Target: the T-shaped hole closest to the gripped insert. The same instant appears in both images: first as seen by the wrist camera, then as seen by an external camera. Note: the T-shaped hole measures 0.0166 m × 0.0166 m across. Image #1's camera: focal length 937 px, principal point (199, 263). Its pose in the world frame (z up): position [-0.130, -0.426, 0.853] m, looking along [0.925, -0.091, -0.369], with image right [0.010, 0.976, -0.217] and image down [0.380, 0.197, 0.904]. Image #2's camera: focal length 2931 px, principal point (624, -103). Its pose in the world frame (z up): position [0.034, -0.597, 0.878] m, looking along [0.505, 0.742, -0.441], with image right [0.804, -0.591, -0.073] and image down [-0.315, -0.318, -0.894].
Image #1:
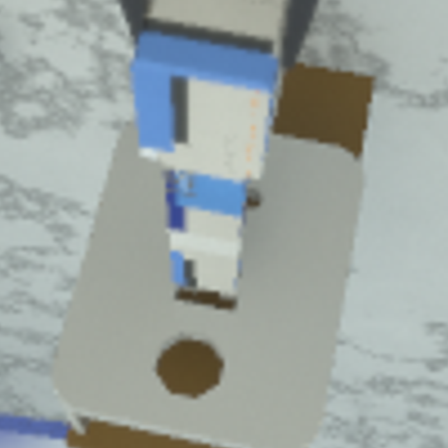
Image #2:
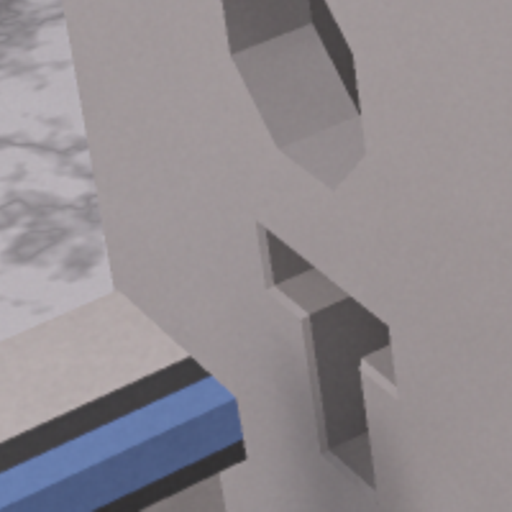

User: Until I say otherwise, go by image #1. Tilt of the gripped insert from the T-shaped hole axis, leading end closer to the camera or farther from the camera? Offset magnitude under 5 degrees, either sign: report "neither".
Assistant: neither

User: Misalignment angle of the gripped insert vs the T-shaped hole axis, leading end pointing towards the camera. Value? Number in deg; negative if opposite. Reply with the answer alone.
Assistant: 1

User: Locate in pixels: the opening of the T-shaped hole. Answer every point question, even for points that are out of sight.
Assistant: (210, 276)

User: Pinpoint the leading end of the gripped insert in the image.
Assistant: (210, 260)

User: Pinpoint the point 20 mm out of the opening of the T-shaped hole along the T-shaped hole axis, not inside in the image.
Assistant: (210, 247)

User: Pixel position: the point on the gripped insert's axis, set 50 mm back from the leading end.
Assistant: (212, 169)

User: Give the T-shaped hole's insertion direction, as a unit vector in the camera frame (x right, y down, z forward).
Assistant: [0.01, 0.38, 0.92]

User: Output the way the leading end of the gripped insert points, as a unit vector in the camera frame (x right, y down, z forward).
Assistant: [0.00, 0.39, 0.92]

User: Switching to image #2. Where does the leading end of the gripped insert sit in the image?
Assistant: (193, 443)

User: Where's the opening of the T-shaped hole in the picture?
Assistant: (334, 377)

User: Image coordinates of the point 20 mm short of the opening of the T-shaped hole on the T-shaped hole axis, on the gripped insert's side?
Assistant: (74, 499)

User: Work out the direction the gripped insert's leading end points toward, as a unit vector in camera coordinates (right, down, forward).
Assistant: [0.80, -0.32, 0.50]

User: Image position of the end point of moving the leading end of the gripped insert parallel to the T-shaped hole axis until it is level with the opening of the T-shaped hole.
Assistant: (334, 377)

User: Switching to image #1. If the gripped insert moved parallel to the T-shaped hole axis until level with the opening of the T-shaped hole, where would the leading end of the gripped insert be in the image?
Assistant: (210, 276)

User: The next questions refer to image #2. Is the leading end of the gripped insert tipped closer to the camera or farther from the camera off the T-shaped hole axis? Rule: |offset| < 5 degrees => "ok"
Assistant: ok
